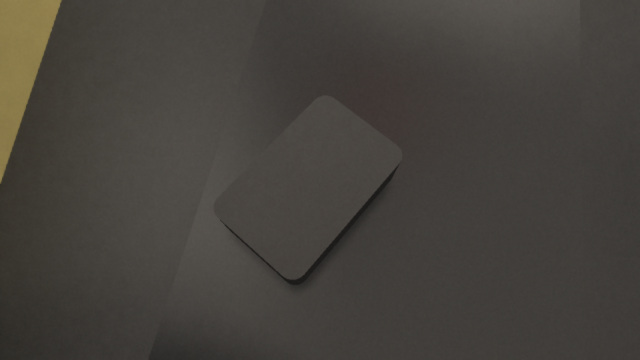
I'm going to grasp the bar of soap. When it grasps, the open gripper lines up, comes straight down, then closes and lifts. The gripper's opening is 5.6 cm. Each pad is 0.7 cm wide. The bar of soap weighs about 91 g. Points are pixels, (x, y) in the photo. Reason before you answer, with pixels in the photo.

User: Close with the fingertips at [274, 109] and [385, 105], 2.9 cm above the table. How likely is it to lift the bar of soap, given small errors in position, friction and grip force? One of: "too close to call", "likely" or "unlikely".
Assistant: Way in: clear.
Between the pads: nothing. They close 0.4 cm short of it.
Answer: unlikely
